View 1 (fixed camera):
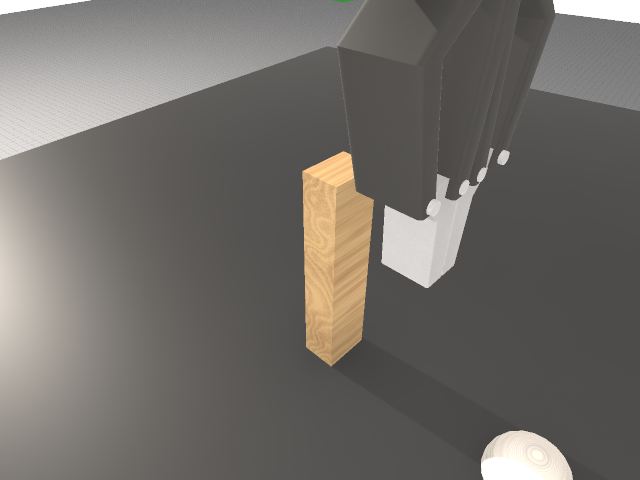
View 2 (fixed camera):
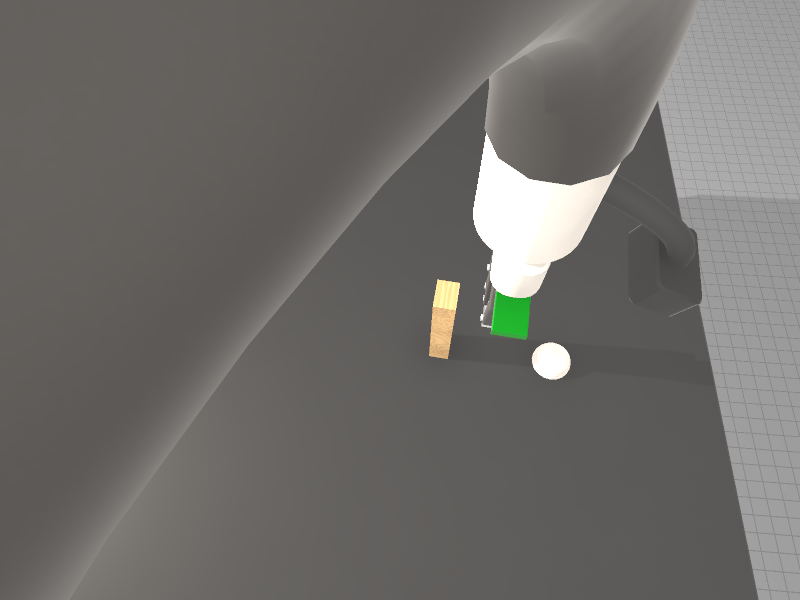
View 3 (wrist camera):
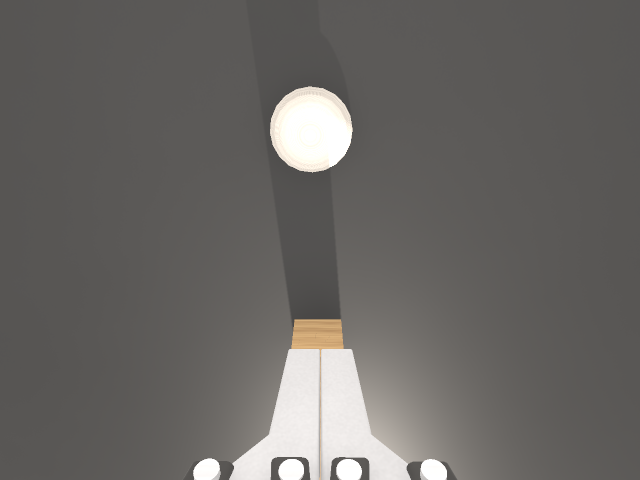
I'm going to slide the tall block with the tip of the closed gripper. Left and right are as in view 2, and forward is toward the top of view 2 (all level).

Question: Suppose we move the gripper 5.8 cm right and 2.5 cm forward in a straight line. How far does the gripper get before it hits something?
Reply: All the way
